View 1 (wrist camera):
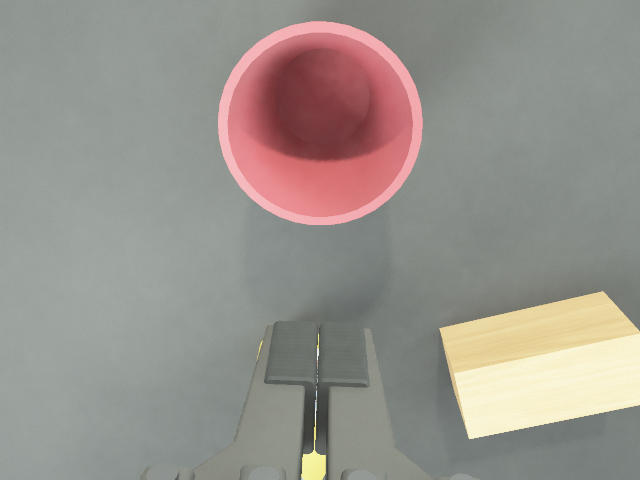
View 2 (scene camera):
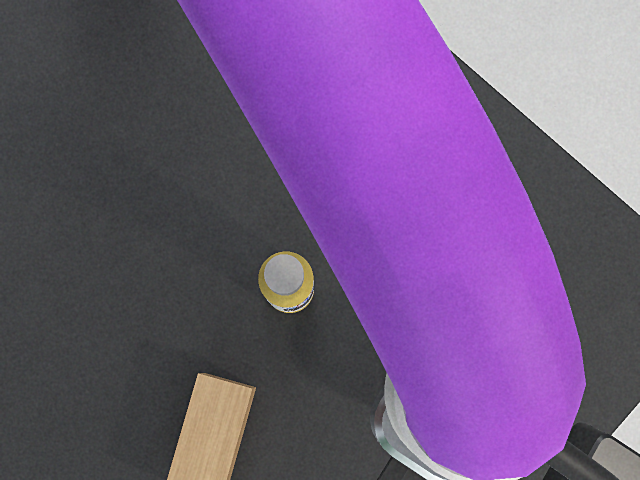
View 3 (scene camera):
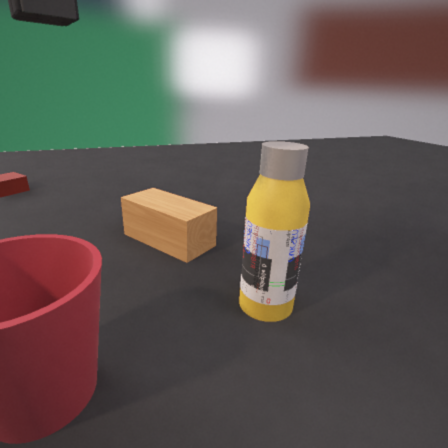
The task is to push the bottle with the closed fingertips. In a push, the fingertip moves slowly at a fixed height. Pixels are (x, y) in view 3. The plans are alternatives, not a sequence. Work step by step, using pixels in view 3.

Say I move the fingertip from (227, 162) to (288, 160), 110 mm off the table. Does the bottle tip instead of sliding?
Center of mass: (273, 242)
The push is 110 mm up, and the edge of the base is 21 mm past the center of mass.
Tipping takes table friction over about 0.2, and most tables have more.
Answer: Yes

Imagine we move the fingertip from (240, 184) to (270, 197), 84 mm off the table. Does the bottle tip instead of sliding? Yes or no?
Center of mass: (273, 242)
The push is 84 mm up, and the edge of the base is 21 mm past the center of mass.
Tipping takes table friction over about 0.2, and most tables have more.
Answer: Yes
